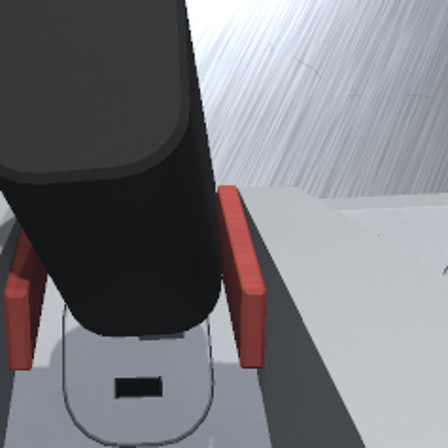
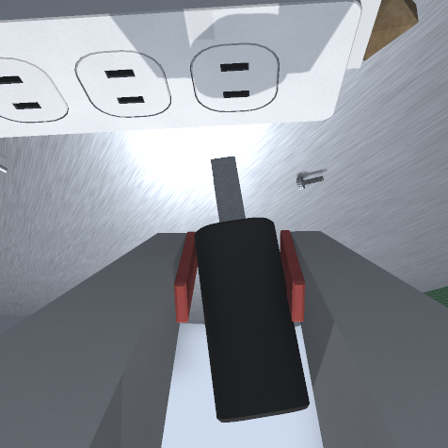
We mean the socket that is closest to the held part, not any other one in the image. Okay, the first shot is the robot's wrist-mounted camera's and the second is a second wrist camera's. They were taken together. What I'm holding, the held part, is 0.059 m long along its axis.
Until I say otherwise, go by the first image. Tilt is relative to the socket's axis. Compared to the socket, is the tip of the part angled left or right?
Right.
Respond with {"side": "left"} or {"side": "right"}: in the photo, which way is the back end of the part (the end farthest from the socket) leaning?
{"side": "left"}
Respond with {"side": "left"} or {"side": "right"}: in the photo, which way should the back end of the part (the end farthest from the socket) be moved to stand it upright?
{"side": "right"}
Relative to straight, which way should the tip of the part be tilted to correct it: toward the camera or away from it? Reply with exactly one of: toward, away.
away
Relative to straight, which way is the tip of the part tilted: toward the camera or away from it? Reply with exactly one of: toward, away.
toward
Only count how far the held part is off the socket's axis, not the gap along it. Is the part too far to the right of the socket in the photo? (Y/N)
Y
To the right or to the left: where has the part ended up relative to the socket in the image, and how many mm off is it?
To the right, 4 mm
